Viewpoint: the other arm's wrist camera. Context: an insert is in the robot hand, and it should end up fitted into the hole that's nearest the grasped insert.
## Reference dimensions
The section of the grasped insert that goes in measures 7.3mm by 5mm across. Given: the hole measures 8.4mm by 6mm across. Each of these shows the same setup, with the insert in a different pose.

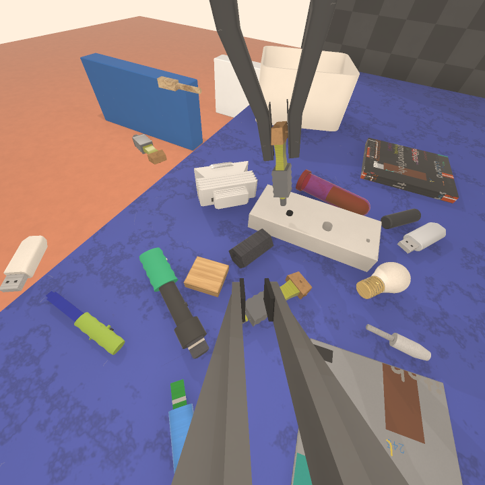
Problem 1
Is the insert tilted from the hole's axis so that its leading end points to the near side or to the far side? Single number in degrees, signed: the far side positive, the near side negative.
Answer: -9
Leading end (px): (283, 204)
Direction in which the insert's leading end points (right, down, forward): [0.16, 0.76, 0.63]

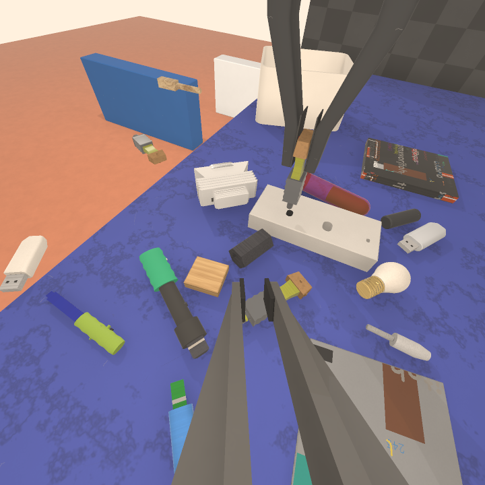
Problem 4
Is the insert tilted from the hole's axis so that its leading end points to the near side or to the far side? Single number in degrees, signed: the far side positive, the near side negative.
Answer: 2
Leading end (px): (289, 206)
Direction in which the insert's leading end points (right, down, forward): [0.00, 0.59, 0.81]

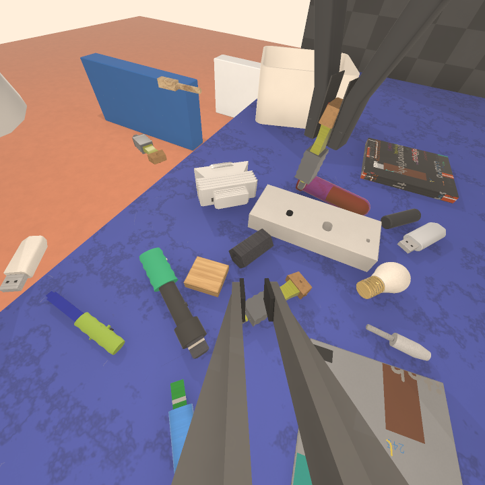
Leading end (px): (300, 187)
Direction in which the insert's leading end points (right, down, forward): [-0.14, 0.59, 0.80]
